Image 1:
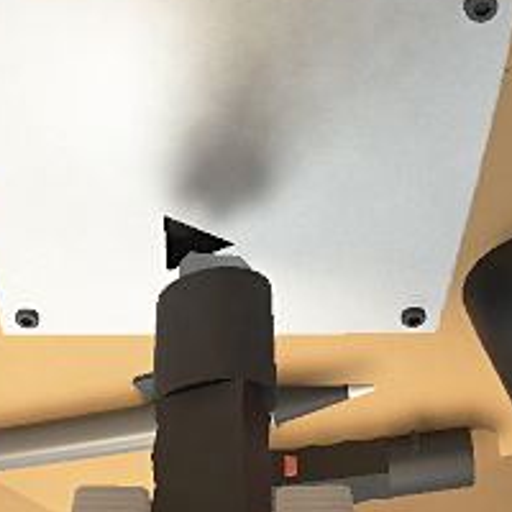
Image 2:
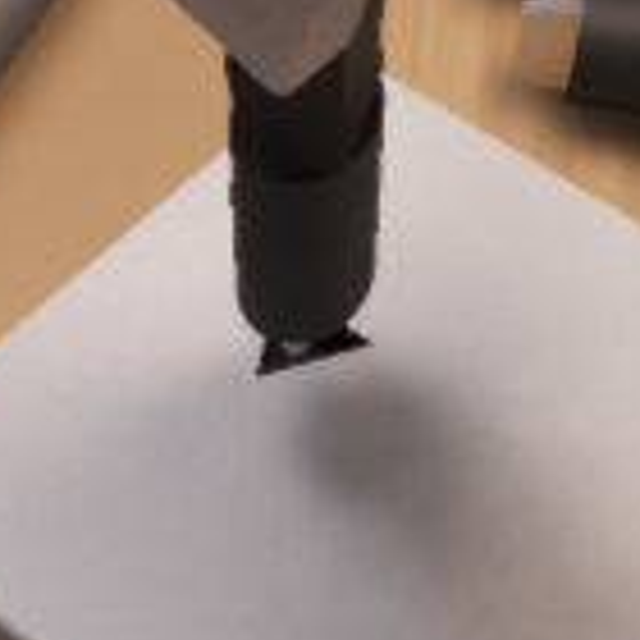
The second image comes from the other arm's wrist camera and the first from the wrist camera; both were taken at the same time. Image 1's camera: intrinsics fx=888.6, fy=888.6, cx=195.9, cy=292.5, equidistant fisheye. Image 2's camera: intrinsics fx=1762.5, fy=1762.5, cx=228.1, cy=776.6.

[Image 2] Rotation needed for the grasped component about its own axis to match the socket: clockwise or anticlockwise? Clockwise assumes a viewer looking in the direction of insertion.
Clockwise
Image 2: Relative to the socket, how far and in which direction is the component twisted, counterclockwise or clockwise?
It's twisted 24° counterclockwise.
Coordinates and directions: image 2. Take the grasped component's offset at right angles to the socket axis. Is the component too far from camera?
No
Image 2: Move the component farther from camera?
Yes
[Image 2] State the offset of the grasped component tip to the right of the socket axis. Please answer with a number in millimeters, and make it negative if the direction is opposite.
0.2
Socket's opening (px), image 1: [188, 244]
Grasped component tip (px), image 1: [213, 263]
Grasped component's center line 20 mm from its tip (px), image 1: [213, 375]
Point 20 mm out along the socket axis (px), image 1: [185, 344]
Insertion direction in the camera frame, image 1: [0.02, -0.75, 0.67]
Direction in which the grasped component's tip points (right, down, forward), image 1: [0.01, -0.76, 0.65]
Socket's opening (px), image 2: [303, 333]
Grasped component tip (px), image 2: [305, 323]
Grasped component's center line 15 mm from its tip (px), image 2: [306, 203]
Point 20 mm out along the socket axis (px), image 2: [307, 182]
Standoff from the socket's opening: 7.5 mm
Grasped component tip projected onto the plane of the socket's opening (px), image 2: [304, 375]
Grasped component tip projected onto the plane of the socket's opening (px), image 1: [213, 228]
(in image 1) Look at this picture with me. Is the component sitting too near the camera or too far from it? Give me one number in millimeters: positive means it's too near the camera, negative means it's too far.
+3.6 mm
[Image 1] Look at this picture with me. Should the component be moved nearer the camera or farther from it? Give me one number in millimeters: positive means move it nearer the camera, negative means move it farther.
-3.6 mm
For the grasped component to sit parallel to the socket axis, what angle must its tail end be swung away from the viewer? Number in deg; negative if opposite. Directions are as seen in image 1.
-1
